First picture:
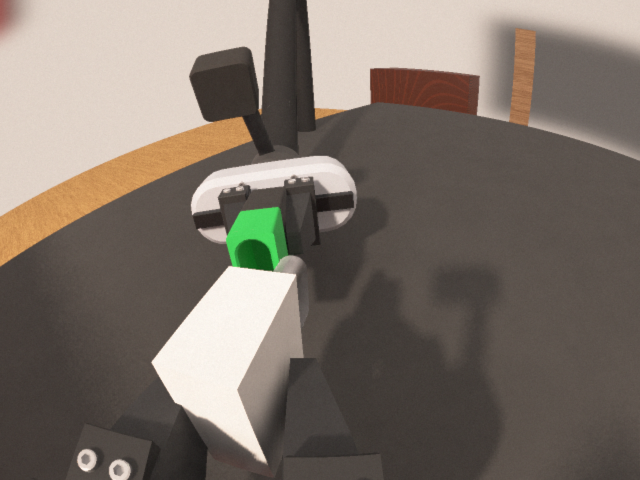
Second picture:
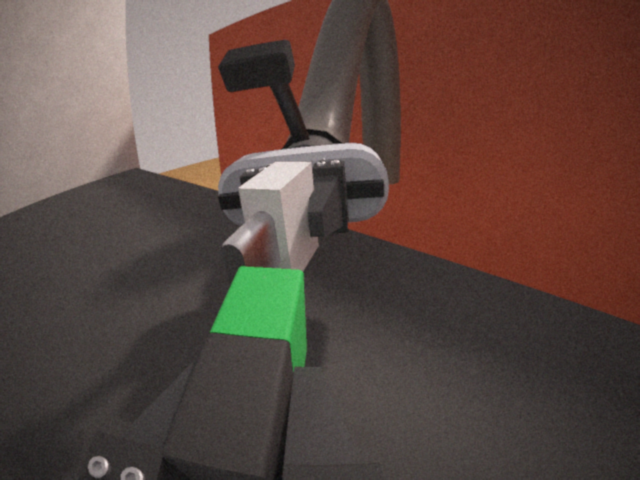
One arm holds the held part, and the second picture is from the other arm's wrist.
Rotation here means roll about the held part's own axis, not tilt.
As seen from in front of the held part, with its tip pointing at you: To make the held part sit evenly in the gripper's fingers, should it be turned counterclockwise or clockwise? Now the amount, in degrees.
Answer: Counterclockwise, 2 degrees
